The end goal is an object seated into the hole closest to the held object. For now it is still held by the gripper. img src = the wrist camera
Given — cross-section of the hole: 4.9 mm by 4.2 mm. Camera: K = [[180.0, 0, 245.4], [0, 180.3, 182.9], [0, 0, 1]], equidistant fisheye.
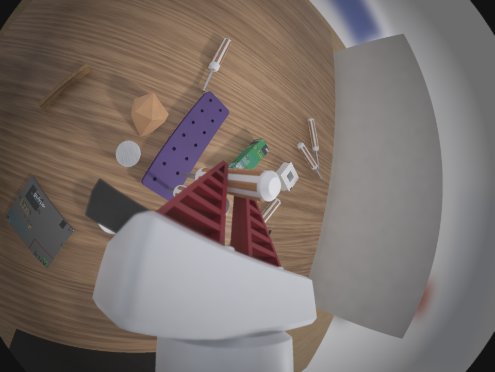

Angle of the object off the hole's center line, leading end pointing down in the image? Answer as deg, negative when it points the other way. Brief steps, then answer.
Leading end at [182, 174]
50 mm back along its center line: [207, 177]
If it were straight, that would be at [207, 177]
The difference has a component of 0.1 px up in the image
At about 1.3 px/mm, that's 0.1 / 1.3 = 0.1 mm
Its rear end leans asin(0.1 / 50) = 0° that way
So: 0

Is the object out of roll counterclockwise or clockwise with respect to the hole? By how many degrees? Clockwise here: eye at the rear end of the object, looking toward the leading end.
Can't tell exactly from this view: somewhere between 13° clockwise and 53° counterclockwise. A closer look or another angle would help.

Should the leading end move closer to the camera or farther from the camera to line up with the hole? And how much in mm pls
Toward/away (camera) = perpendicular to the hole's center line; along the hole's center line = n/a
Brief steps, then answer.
Leading end at [182, 174], hole at [177, 173]
Gap along the axis ≈ 31.0 mm
Pushed straight in, it lands at [173, 173]
Its miss has a component of 4.4 px closer to the camera
Scale that way ≈ 0.79 px/mm
Offset = 4.4 / 0.79 = 5.6 mm
So: 5.6 mm farther
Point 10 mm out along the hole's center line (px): [180, 173]
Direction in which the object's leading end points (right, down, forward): [-0.67, -0.09, 0.74]
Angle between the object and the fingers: 55°
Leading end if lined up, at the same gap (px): [188, 174]
